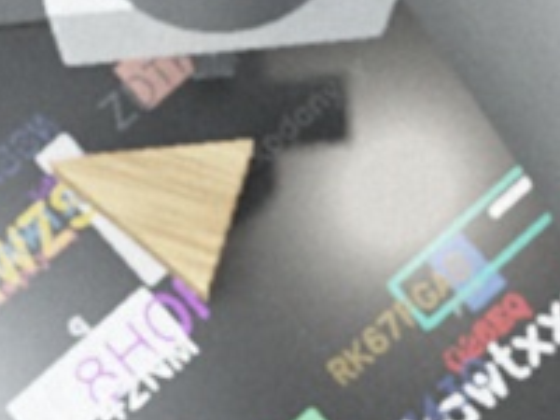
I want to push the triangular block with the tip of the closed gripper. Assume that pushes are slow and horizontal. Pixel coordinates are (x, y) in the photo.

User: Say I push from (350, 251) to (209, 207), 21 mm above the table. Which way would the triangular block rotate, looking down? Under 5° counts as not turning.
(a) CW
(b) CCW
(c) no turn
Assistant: c
